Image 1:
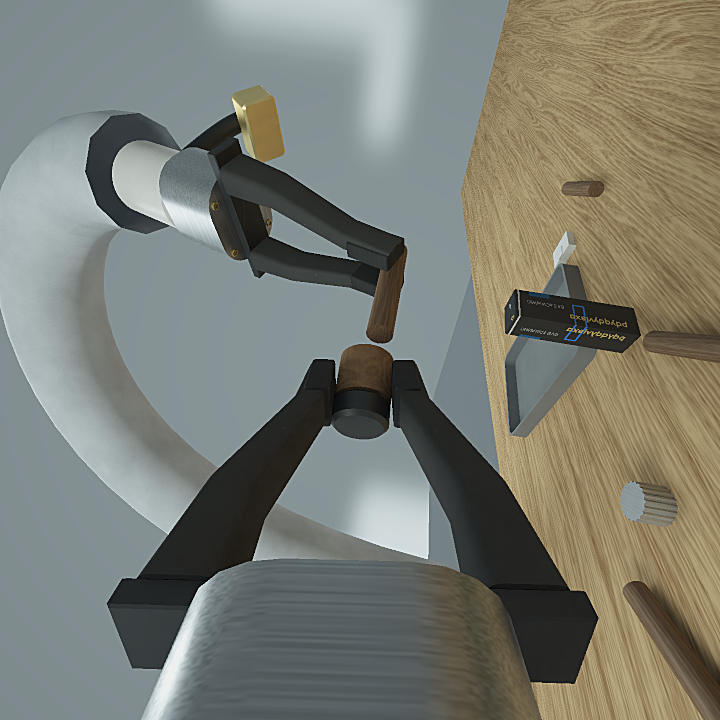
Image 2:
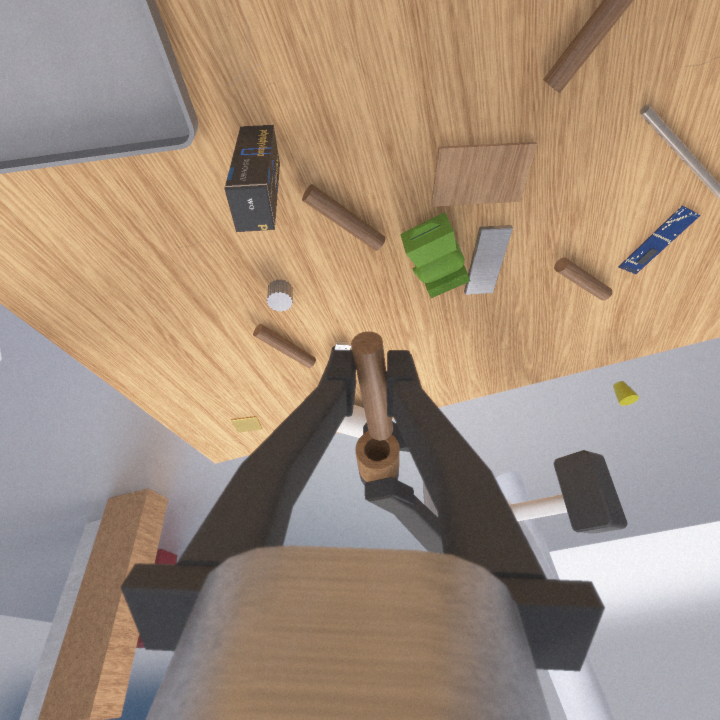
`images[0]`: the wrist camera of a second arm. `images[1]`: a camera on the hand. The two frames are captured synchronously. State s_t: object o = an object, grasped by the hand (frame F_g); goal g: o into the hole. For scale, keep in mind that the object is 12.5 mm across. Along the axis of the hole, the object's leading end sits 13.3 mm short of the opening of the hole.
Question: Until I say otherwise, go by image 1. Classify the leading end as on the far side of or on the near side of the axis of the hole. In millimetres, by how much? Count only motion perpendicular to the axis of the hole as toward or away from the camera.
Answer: 2.7 mm to the near side

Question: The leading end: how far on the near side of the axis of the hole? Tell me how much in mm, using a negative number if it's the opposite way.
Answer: 2.7

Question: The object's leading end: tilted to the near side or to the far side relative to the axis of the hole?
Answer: near side

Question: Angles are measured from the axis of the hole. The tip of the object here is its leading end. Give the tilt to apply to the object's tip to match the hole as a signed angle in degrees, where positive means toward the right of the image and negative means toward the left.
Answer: +3.9°

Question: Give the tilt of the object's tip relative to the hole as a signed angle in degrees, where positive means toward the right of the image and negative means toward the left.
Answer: -3.9°

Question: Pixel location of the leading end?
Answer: (379, 334)

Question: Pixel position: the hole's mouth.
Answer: (367, 360)

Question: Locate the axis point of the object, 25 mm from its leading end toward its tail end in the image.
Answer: (386, 298)

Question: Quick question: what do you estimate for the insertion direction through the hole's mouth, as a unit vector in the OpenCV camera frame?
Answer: [-0.11, 0.80, -0.60]

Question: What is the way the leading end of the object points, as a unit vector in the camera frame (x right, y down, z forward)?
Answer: [-0.18, 0.76, -0.63]

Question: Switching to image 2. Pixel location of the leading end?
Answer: (380, 429)

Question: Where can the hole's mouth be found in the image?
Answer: (377, 448)

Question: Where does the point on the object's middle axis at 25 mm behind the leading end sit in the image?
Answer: (376, 401)

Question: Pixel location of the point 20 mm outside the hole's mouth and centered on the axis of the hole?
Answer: (375, 431)

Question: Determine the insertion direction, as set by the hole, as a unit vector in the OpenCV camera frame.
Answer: [0.07, 0.61, 0.79]

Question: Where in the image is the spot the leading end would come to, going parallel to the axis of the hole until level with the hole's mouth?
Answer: (381, 441)

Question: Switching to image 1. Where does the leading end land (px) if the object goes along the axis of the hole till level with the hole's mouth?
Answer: (377, 357)

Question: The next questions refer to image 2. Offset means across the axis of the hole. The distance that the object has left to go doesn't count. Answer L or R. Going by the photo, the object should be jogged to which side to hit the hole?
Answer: L
